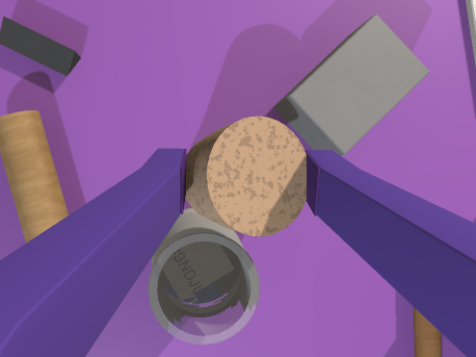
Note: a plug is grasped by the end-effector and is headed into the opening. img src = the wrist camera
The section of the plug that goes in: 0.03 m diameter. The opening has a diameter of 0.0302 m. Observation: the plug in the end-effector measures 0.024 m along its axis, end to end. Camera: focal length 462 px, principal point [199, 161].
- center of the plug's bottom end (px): [220, 177]
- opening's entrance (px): [204, 288]
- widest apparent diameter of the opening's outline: 95 px
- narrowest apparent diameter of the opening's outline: 93 px
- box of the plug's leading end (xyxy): [181, 135, 256, 220]
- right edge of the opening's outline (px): [250, 288]
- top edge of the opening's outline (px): [204, 241]
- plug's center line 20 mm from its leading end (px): [253, 176]
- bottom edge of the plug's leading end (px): [221, 220]
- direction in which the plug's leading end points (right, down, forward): [-0.41, 0.05, 0.91]
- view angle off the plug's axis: 27°
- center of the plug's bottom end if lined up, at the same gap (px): [205, 293]
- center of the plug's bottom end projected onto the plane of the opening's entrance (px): [218, 177]
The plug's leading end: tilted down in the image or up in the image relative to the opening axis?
down
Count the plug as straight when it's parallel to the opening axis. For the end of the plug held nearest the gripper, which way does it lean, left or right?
right
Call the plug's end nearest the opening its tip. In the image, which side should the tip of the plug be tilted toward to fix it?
Right
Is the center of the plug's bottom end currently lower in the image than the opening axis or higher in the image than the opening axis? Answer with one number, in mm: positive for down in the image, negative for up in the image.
-35.7
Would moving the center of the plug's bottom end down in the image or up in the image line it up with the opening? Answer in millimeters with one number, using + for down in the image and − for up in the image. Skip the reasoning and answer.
+35.7
